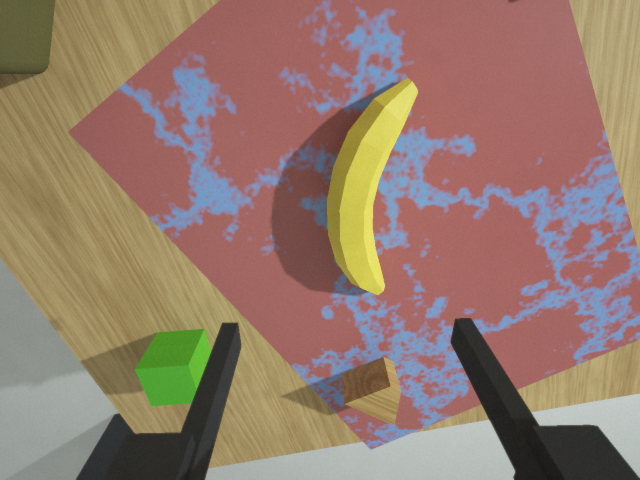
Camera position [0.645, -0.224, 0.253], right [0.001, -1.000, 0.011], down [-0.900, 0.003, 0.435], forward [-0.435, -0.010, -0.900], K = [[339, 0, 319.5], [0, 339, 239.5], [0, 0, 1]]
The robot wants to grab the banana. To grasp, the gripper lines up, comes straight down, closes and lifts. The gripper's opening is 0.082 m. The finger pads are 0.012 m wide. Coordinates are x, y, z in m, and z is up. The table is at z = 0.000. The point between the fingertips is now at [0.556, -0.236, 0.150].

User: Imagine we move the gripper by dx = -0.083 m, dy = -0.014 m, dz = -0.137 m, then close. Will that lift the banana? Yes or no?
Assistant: No

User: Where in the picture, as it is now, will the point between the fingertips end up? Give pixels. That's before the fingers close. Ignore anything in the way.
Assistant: [346, 298]

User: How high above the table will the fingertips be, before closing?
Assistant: 0.013 m
